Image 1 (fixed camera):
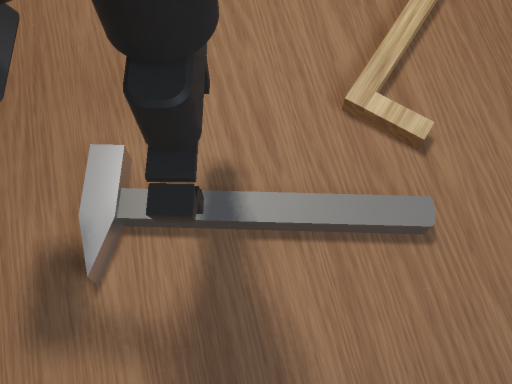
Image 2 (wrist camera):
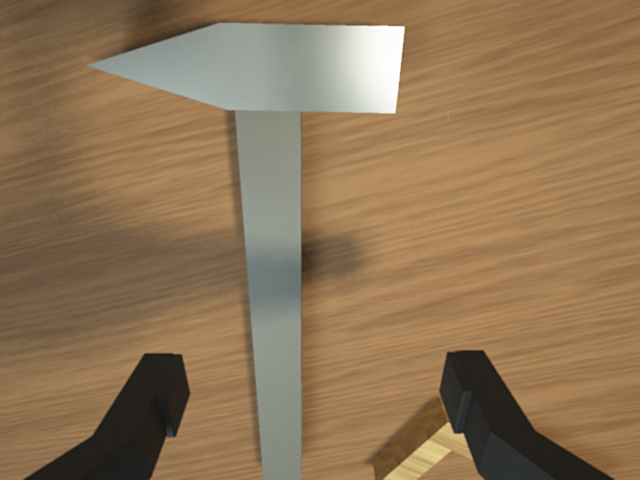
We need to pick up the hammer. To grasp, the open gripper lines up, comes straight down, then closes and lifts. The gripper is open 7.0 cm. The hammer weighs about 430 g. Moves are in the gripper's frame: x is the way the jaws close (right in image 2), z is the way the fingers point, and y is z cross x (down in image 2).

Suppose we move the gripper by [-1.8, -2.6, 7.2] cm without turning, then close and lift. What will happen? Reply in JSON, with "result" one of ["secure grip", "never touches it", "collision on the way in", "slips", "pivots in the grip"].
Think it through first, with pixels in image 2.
Open fingertips: [182, 188] and [356, 188]
Their height above the table: 0.8 cm
Way in: clear.
The fingers overlap it by 1.0 cm from their tips.
Width at the pads: 2.2 cm
Once gripped, the pads press on it head-on.
Weight: about 430 g
Center of mass: [278, 114], 2.9 cm horizontally from the middle of where it's gripped
The pads can hold that.
Answer: {"result": "secure grip"}

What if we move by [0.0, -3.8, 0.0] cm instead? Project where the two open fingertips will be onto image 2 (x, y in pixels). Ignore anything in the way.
[161, 252] and [466, 251]

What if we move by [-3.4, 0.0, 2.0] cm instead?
[97, 325] and [318, 323]

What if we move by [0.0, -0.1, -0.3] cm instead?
[183, 381] and [446, 378]

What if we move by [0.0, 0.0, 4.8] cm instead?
[222, 276] and [406, 275]

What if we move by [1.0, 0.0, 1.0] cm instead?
[231, 347] and [466, 345]

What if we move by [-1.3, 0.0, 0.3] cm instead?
[142, 364] and [391, 362]

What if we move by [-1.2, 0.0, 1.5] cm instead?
[161, 337] and [390, 335]
